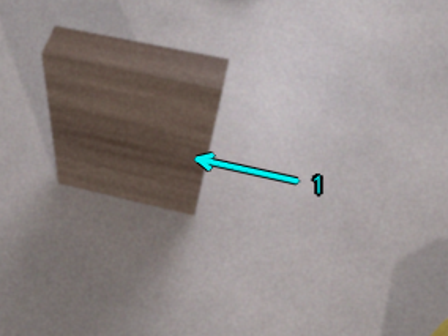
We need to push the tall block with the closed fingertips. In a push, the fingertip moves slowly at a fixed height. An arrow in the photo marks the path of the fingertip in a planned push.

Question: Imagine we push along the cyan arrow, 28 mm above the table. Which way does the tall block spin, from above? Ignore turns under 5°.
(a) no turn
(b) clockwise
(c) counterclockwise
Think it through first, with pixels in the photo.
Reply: The push goes from (296, 180) to (198, 159).
In the photo, it goes mostly left.
The center of mass is at (131, 130). Projected to the push's height, it's at (131, 143).
The push's line passes through the center of mass.
Pushing left, through the center of mass, slides it with almost no turn.
Answer: a
